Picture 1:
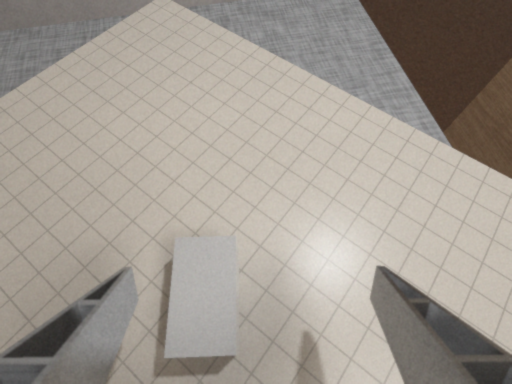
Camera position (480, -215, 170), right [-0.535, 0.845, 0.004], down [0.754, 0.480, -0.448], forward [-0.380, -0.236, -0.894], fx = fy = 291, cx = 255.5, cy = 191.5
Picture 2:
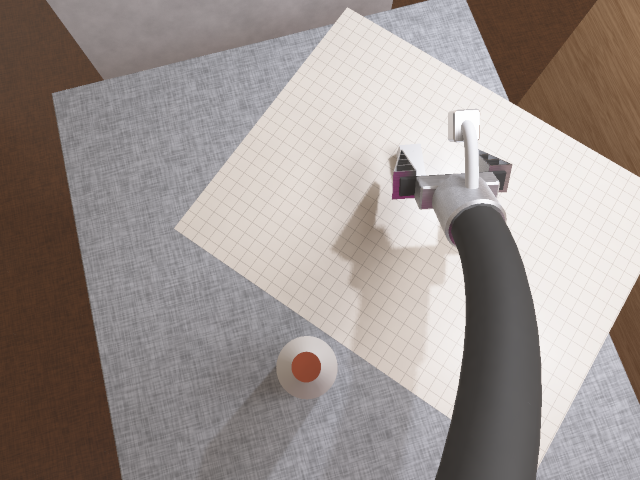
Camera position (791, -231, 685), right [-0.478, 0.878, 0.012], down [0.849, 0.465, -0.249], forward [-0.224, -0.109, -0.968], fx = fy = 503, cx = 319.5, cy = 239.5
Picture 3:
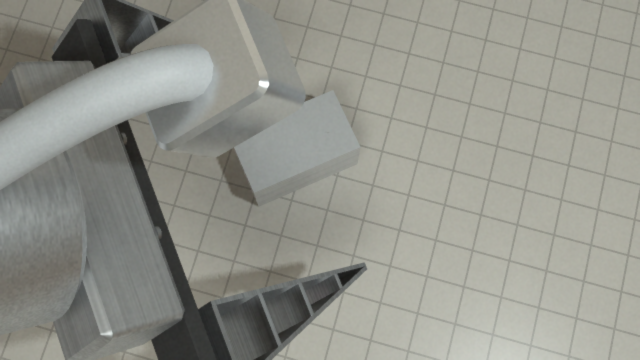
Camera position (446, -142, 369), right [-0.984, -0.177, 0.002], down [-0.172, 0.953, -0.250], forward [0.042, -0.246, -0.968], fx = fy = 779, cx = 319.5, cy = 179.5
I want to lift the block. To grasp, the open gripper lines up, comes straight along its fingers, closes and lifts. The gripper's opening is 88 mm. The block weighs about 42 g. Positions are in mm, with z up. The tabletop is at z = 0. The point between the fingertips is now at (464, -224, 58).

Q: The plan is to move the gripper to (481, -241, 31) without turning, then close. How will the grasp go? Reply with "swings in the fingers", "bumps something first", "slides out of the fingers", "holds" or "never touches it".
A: holds
